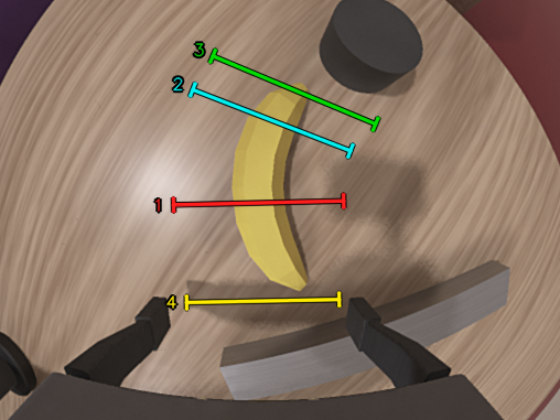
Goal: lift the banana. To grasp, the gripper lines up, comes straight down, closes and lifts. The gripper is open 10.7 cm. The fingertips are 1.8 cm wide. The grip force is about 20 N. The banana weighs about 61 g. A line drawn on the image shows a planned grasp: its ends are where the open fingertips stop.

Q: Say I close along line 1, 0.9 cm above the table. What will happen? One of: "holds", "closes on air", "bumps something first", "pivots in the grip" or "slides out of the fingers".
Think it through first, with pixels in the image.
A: Open fingertips: [173, 204] and [343, 200]
Way in: clear.
The fingers overlap it by 1.7 cm from their tips.
Width at the pads: 3.1 cm
Once gripped, the pads press on it about 5° from head-on.
Weight: about 61 g
Center of mass: [269, 186], 0.9 cm horizontally from the middle of where it's gripped
The pads can hold that.
Answer: holds
